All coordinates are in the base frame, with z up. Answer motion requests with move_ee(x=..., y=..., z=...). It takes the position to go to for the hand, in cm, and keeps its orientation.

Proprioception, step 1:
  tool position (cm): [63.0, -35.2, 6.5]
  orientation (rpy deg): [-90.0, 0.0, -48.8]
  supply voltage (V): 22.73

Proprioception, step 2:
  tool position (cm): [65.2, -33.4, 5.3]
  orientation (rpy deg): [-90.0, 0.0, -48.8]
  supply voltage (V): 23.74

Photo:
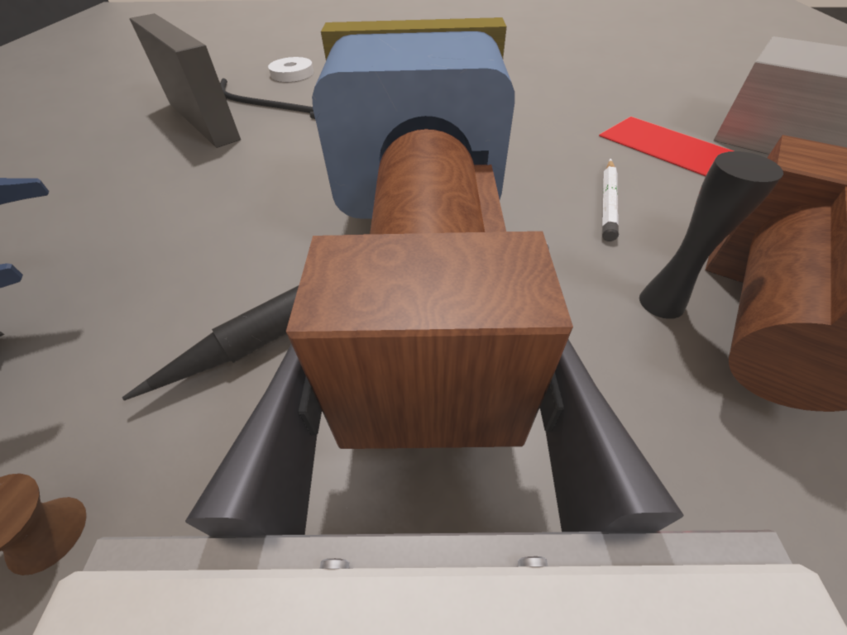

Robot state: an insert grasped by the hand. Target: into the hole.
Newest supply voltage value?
23.74 V

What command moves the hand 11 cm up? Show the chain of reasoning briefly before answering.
Now at [65.2, -33.4, 5.3]
Move by [0.0, 0.0, 11.0]
x: 65.2 + 0.0 = 65.2
y: -33.4 + 0.0 = -33.4
z: 5.3 + 11.0 = 16.3
Answer: move_ee(x=65.2, y=-33.4, z=16.3)

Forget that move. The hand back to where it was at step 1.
move_ee(x=63.0, y=-35.2, z=6.5)
